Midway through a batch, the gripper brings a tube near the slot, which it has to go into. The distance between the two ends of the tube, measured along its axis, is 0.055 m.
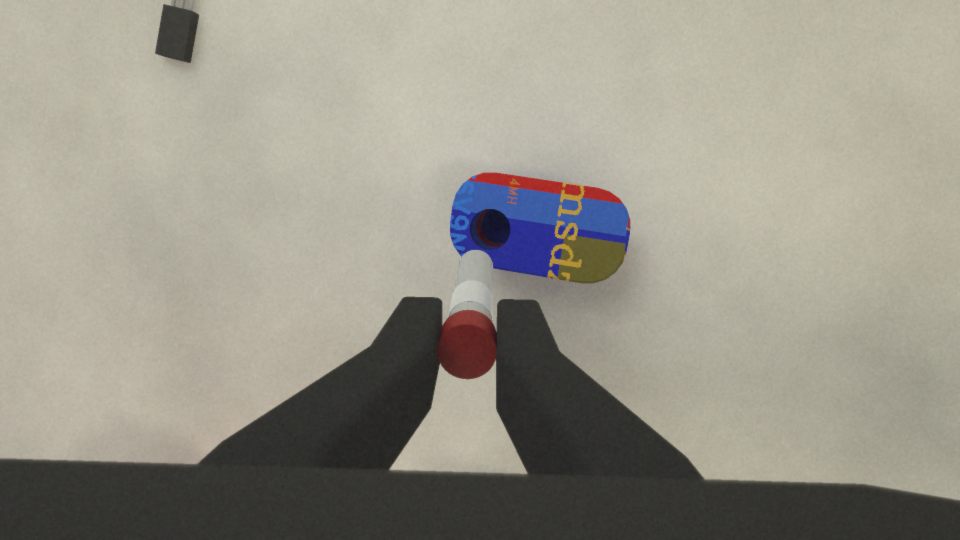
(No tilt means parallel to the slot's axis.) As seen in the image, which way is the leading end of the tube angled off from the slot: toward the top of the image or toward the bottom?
top
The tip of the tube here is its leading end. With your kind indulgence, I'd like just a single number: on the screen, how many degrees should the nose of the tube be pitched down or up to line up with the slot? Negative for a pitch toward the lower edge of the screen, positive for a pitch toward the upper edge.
-10°
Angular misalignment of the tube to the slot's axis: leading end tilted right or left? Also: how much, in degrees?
7° left
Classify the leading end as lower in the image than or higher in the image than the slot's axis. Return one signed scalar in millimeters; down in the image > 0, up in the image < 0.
7.9
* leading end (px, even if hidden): [475, 265]
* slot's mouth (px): [489, 229]
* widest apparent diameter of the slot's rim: 41 px
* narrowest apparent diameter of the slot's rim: 40 px
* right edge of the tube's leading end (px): [491, 264]
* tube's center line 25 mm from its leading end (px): [472, 296]
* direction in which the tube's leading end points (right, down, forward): [0.02, -0.29, 0.96]
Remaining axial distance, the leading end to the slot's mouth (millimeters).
Hard to tell when looking along the axis: about 20 to 40 mm. A look from the side would settle it.
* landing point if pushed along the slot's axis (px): [488, 256]
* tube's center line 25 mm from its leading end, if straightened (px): [458, 277]
